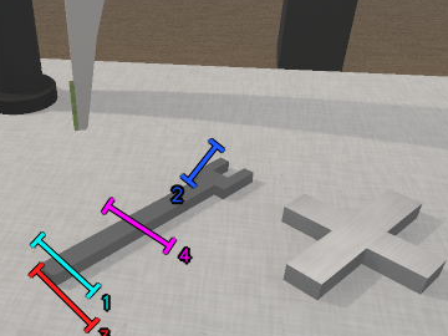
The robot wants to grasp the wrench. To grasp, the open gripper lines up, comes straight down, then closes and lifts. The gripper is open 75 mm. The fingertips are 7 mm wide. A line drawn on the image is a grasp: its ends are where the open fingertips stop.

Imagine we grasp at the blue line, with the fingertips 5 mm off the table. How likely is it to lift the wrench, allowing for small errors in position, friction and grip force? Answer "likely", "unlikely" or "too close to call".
unlikely
